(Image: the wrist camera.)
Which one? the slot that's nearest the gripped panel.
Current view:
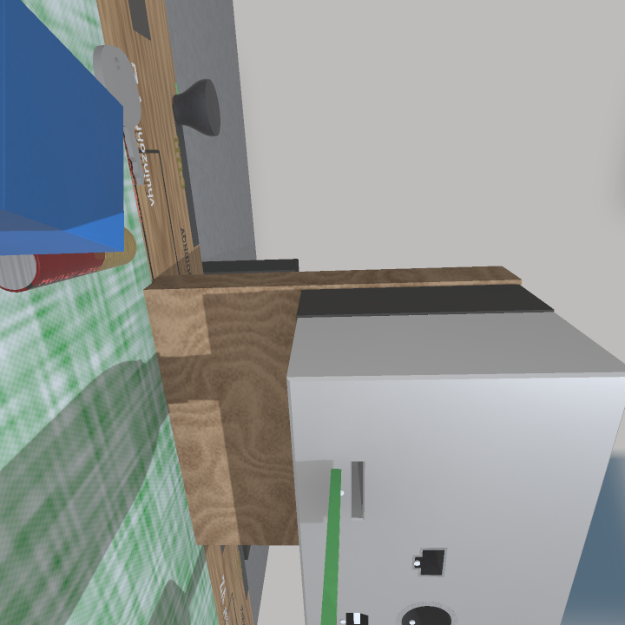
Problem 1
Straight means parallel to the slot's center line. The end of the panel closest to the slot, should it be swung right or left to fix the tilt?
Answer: It should be swung left.
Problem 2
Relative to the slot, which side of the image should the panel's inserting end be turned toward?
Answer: Left
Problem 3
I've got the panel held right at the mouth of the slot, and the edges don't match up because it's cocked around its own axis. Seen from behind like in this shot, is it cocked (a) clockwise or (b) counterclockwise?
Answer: a
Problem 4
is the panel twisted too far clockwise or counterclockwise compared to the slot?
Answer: clockwise
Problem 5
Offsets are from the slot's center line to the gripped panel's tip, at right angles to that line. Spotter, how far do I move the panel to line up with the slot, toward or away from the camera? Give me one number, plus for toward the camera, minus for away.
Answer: -1.6 mm
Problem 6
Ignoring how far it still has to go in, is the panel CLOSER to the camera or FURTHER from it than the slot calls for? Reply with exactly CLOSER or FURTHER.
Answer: CLOSER
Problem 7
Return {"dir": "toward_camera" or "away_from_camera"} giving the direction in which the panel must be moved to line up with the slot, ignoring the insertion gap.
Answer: {"dir": "away_from_camera"}
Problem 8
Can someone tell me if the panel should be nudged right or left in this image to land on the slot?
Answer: It should be nudged right.
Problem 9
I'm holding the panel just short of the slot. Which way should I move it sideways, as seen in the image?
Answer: Right.
